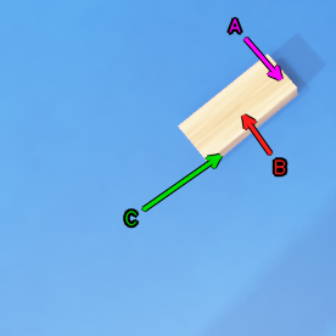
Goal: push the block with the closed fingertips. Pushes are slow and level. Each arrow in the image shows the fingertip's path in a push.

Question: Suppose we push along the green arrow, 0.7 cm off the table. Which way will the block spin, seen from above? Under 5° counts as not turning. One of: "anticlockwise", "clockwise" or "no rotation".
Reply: anticlockwise
